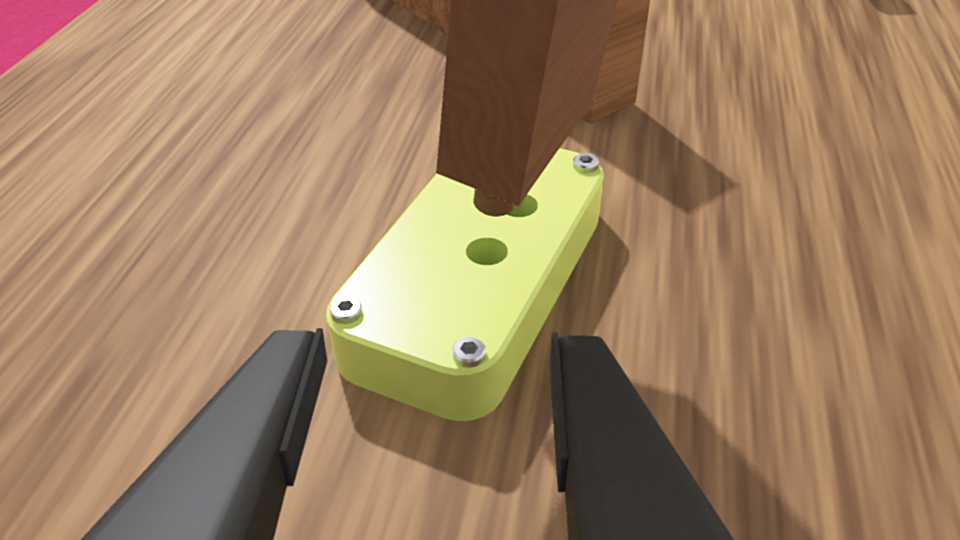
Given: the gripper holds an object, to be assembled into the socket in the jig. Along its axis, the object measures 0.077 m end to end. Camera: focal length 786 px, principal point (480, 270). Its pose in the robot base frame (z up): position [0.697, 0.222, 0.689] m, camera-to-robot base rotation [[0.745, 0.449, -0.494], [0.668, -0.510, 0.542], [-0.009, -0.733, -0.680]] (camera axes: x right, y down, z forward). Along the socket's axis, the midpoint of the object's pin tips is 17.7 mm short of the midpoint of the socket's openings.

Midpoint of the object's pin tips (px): (511, 180)
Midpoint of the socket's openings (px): (503, 227)
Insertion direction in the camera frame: [0.01, 0.73, 0.68]
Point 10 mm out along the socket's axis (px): (503, 192)
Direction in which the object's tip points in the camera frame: [-0.11, 0.69, 0.72]
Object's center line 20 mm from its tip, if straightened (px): (513, 95)
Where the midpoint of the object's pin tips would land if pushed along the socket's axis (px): (510, 244)
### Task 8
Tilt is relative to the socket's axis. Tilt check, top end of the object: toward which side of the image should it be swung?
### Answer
Left
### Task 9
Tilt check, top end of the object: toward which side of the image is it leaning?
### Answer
Right
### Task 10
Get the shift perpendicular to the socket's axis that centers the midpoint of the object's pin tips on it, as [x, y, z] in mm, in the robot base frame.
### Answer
[-5.2, 3.6, 0.0]
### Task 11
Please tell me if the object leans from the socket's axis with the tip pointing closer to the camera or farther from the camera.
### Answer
Farther
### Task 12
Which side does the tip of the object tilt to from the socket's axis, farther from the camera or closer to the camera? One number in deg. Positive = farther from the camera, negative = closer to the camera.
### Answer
3
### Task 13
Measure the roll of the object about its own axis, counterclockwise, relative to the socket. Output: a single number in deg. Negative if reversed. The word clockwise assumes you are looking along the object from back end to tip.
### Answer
-1
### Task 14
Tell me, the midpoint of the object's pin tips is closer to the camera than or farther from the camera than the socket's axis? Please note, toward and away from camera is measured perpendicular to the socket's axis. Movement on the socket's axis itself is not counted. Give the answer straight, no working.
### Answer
Closer
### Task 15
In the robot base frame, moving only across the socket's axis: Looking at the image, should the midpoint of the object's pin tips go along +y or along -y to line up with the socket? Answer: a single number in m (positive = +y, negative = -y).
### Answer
0.004
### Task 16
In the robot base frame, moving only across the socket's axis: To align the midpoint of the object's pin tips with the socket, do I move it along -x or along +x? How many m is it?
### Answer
0.005 m -x
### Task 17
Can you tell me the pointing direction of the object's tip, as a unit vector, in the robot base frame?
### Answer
[-0.13, -0.04, -0.99]
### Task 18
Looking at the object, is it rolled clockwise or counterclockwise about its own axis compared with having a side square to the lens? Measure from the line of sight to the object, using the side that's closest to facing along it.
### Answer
Clockwise
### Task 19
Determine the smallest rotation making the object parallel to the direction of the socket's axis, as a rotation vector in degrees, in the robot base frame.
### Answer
[2, -7, 0]
